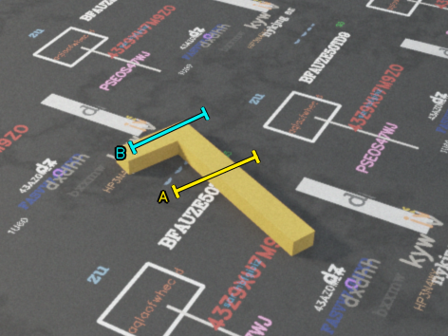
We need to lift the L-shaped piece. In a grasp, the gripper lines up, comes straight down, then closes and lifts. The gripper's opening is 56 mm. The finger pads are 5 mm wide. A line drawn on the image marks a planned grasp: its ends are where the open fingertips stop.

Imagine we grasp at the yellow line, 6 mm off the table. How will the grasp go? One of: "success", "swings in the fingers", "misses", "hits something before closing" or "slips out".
success
